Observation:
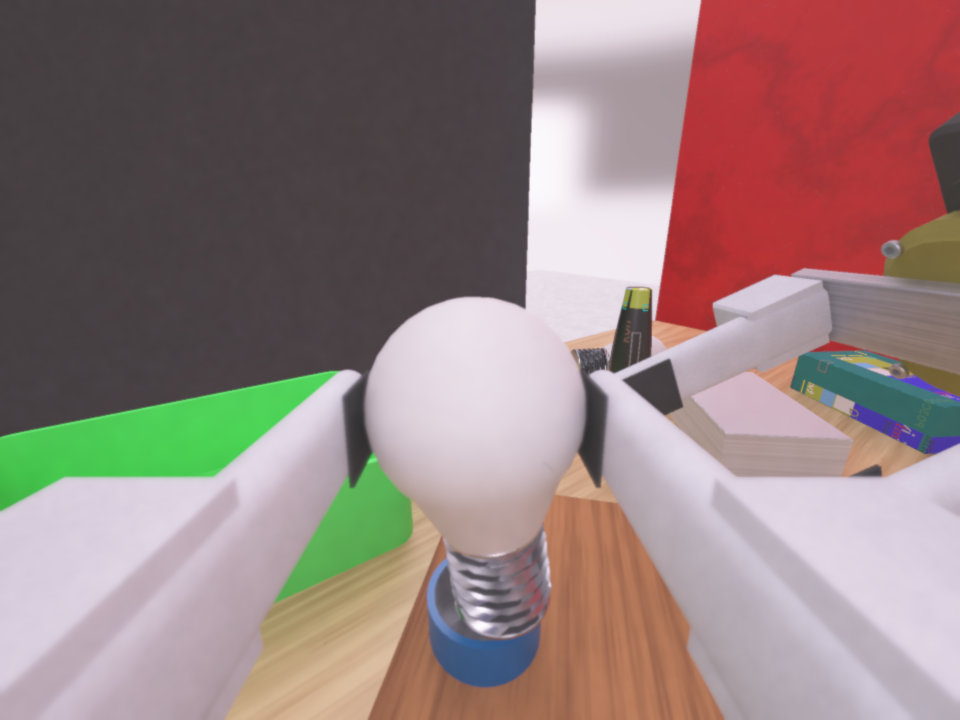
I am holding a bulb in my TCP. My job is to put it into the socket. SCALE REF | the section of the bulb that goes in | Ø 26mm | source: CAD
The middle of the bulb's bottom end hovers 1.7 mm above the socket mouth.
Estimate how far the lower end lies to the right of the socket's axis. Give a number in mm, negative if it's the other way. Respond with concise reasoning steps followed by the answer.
Lower end at (503, 595), socket at (484, 590)
Gap along the axis ≈ 1.7 mm
Pushed straight in, it lands at (502, 600)
Its miss has a component of 18.5 px to the right
Scale that way ≈ 3.68 px/mm
Offset = 18.5 / 3.68 = 5.0 mm
Answer: 5.0

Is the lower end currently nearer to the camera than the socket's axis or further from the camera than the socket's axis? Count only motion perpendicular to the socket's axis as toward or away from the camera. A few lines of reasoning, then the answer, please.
Lower end at (503, 595), socket at (484, 590)
Gap along the axis ≈ 1.7 mm
Pushed straight in, it lands at (502, 600)
Its miss has a component of 9.5 px nearer to the camera
Scale that way ≈ 3.31 px/mm
Offset = 9.5 / 3.31 = 2.9 mm
Answer: nearer

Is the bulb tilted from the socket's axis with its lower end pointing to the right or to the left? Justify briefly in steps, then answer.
Lower end at (503, 595)
50 mm back along its center line: (478, 428)
If it were straight, that would be at (506, 430)
The difference has a component of 27.8 px to the left
At about 4.39 px/mm, that's 27.8 / 4.39 = 6.3 mm
Its upper end leans asin(6.3 / 50) = 7° that way, so its lower end points to the right
Answer: right

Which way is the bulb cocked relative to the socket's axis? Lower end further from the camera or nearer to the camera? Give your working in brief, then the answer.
If it were straight, the bulb would be seen about 40° from end-on
It's seen about 42° from end-on
Its upper end leans 42 - 40 = 2° further from the camera, so its lower end points nearer to the camera
Answer: nearer
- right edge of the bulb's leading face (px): (547, 593)
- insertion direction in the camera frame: [0.01, 0.95, 0.33]
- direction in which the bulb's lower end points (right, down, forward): [0.13, 0.95, 0.29]
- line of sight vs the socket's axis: 40 deg
